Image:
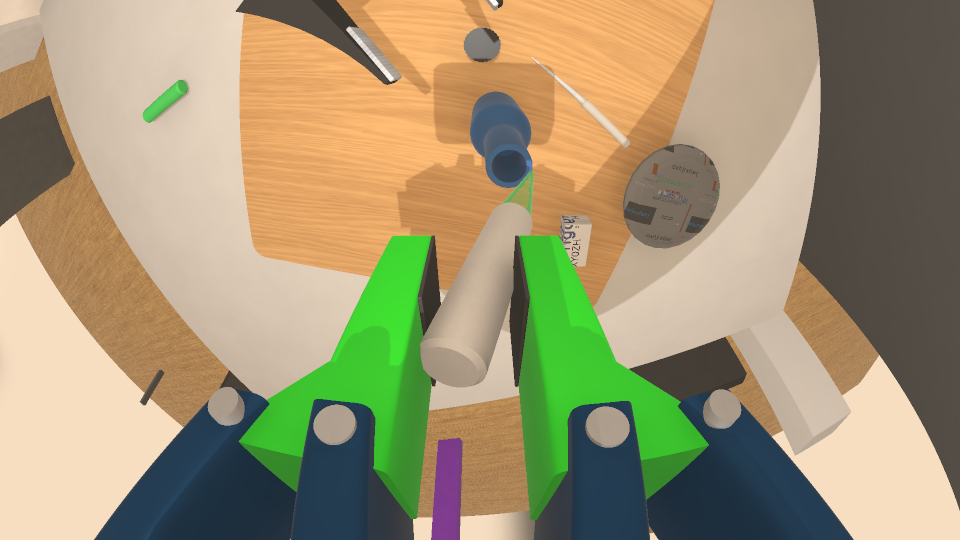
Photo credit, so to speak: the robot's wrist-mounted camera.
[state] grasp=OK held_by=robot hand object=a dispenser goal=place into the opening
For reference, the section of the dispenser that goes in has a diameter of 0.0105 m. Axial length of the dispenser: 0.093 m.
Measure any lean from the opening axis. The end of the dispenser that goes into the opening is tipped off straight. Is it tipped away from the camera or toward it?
away

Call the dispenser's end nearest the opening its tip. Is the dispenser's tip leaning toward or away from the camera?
It's leaning away from the camera.

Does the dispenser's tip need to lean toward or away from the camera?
It needs to lean toward the camera.

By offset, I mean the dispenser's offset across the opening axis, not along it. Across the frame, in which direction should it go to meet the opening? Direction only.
left

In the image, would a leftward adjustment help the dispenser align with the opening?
Yes

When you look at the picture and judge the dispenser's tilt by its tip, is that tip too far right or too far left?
The tip is too far right.

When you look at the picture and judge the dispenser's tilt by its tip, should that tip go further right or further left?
The tip should go further left.

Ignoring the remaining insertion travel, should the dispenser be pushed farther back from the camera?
Yes.

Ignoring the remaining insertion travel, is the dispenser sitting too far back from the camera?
No.

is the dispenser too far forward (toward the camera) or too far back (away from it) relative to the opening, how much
too far forward, 1 mm
